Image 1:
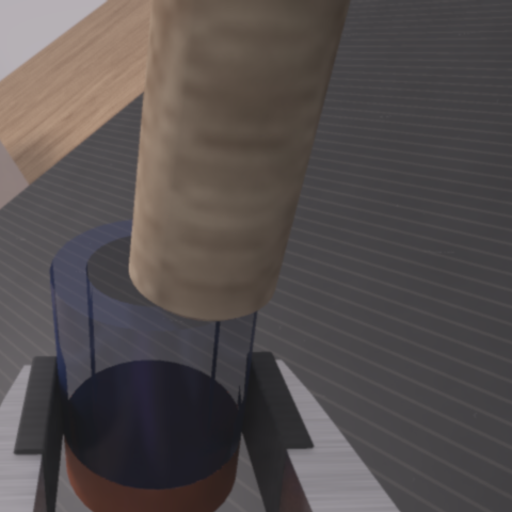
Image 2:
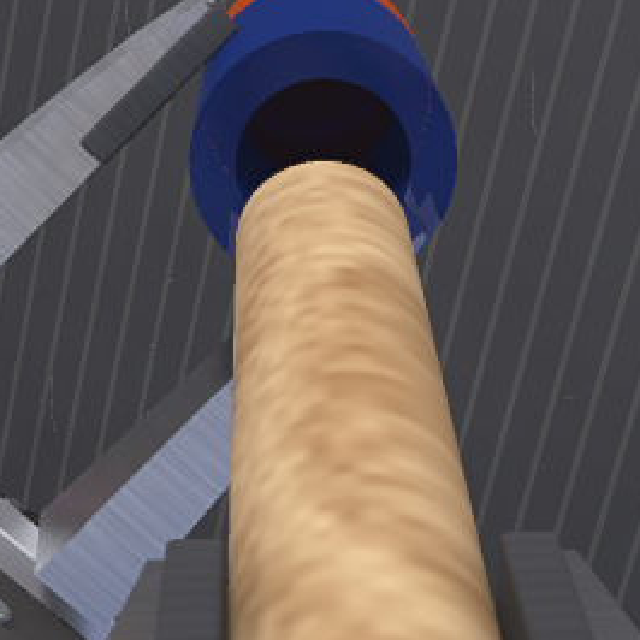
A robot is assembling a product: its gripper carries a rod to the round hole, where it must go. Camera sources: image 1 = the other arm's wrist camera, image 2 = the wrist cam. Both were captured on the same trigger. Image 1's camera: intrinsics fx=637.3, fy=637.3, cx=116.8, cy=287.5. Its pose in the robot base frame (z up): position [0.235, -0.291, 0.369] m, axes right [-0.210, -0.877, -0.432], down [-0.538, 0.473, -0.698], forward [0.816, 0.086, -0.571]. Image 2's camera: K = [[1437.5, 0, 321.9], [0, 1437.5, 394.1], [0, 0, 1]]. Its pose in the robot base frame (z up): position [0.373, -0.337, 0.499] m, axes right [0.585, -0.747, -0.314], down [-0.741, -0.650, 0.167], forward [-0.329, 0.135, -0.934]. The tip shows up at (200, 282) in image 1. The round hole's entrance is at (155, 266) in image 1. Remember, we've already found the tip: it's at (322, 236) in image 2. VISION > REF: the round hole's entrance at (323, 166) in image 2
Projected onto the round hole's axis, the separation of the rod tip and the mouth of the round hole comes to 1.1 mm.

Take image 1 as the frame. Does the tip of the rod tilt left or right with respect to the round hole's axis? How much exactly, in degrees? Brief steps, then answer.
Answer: Tip at (200, 282)
30 mm back along its center line: (229, 112)
If it were straight, that would be at (212, 108)
The difference has a component of 16.6 px right
At about 7.04 px/mm, that's 16.6 / 7.04 = 2.4 mm
Its tail end leans asin(2.4 / 30) = 5° that way, so its tip points left
Answer: left, 5 degrees
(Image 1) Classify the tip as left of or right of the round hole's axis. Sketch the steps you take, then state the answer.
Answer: Tip at (200, 282), round hole at (155, 266)
Gap along the axis ≈ 1.1 mm
Pushed straight in, it lands at (199, 287)
Its miss has a component of 45.7 px right
Scale that way ≈ 5.7 px/mm
Offset = 45.7 / 5.7 = 8.0 mm
Answer: right
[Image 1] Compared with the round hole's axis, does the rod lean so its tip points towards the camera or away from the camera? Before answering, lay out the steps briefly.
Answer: Tip at (200, 282)
30 mm back along its center line: (229, 112)
If it were straight, that would be at (212, 108)
The difference has a component of 3.4 px towards the camera
At about 2.25 px/mm, that's 3.4 / 2.25 = 1.5 mm
Its tail end leans asin(1.5 / 30) = 3° that way, so its tip points away from the camera
Answer: away
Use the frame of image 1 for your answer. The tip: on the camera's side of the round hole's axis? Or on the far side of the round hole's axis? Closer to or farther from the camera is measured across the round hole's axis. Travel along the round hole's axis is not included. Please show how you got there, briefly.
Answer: Image 1: tip at (200, 282), round hole at (155, 266)
Image 2: tip at (322, 236), round hole at (323, 166)
Let g be the gap along the axis, d the offset away from image 1's camera, and s the offset to the right in image 1
s ≈ 8.0 mm
In image 1 it looks -2.5 mm out along the axis: 0.85 g + 0.52 d - 0.02 s = -2.5
In image 2 it looks -1.5 mm across the axis (right is positive): 0.87 d + 0.49 s = -1.5
Solving: g = 1.1 mm, d = -6.2 mm
Answer: camera's side
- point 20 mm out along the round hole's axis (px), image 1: (157, 162)
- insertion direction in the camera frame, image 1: [0.01, 0.83, 0.55]
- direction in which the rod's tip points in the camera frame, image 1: [-0.06, 0.80, 0.60]
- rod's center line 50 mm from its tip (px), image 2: (340, 419)
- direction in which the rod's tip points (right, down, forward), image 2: [-0.04, -0.51, 0.86]
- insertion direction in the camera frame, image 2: [-0.04, -0.43, 0.90]
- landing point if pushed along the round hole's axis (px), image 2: (321, 234)
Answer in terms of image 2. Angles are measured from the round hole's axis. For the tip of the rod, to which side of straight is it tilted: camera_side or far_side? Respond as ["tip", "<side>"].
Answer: ["tip", "camera_side"]
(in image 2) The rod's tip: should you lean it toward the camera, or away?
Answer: away
